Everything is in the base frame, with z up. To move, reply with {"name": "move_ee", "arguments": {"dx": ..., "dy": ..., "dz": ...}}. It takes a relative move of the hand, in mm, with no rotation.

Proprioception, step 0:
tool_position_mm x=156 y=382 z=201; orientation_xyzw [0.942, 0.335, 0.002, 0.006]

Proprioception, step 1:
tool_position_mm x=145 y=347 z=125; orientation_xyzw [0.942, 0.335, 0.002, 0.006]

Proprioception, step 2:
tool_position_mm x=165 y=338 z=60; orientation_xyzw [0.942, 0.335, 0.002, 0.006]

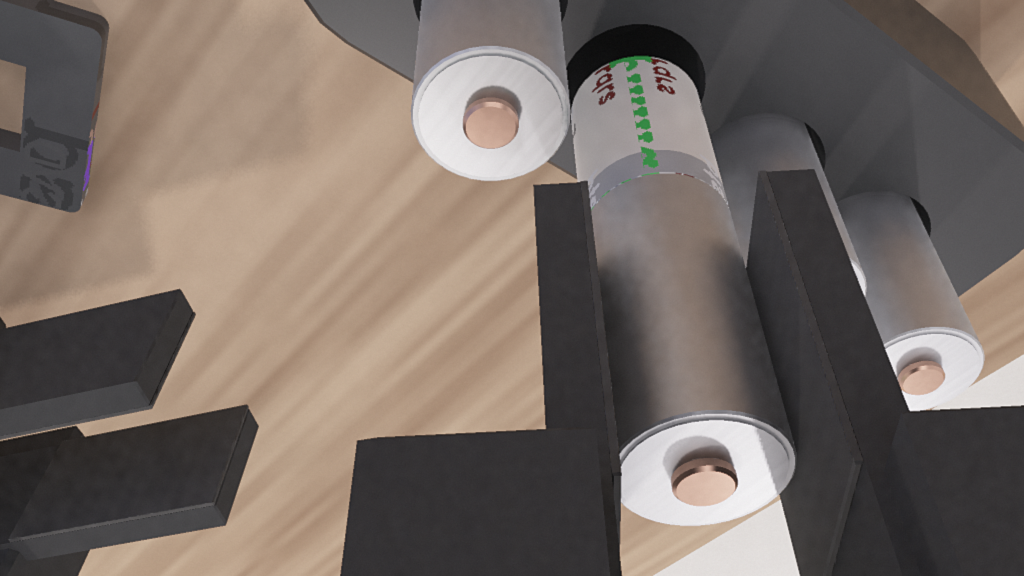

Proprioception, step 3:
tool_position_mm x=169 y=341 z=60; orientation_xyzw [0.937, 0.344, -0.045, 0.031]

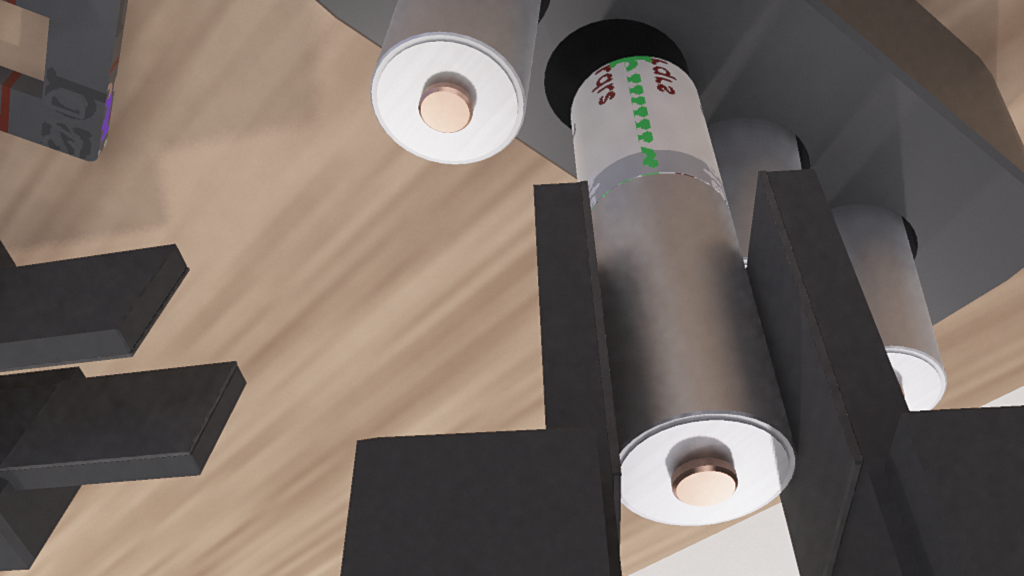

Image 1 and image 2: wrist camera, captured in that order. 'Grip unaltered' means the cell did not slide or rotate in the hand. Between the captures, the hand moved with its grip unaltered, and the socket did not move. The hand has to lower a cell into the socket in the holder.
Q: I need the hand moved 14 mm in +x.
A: {"name": "move_ee", "arguments": {"dx": 14, "dy": 0, "dz": 0}}

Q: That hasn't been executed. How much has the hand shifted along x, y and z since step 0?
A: x=13 y=-41 z=-141
